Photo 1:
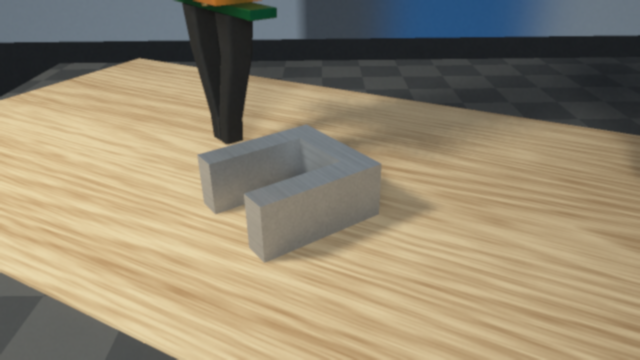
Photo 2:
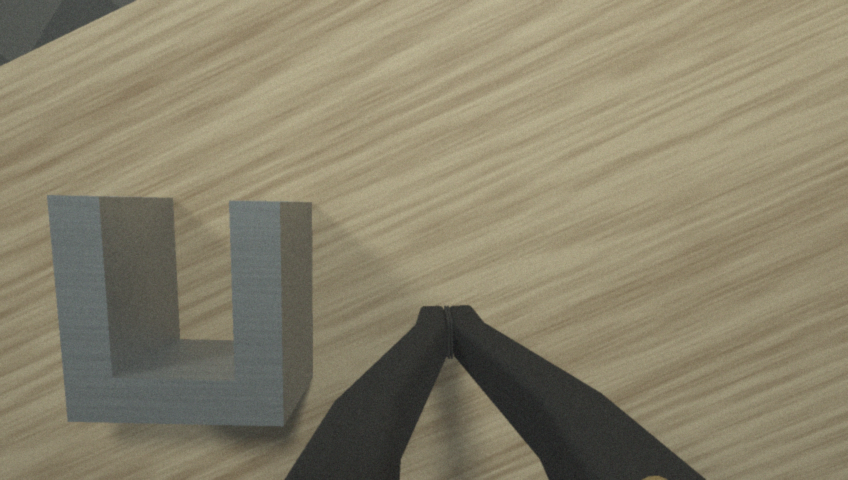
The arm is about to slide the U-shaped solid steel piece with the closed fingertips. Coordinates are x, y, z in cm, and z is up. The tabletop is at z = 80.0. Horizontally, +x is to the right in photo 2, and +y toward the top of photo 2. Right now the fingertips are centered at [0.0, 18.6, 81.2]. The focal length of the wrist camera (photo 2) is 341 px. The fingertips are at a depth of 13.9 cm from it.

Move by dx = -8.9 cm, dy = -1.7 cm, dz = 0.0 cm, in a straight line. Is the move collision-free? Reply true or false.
false

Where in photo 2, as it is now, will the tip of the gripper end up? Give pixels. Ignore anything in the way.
[228, 363]
